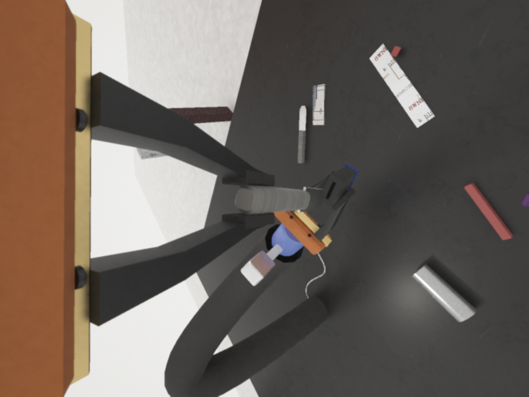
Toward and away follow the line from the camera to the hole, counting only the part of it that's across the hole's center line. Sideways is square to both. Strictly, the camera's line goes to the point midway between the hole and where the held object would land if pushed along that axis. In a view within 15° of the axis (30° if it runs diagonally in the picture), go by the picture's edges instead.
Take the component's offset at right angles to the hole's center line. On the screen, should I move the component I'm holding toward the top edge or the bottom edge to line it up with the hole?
top

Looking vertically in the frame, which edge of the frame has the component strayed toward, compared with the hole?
The bottom edge

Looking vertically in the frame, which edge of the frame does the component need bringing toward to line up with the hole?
The top edge

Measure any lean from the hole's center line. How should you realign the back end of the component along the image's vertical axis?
Tilt it down

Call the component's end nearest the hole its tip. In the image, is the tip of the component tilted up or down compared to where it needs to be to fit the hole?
down

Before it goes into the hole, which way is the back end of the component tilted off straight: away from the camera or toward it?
The back end is tilted 23° toward the camera.

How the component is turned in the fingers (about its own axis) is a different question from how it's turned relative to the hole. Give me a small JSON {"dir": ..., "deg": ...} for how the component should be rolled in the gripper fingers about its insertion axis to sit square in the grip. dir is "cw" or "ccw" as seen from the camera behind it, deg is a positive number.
{"dir": "ccw", "deg": 16}

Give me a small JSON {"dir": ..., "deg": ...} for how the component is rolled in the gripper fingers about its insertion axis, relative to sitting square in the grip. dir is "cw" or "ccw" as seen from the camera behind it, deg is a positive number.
{"dir": "cw", "deg": 16}

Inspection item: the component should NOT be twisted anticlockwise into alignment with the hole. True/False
True

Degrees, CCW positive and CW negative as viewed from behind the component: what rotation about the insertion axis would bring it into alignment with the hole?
-16°
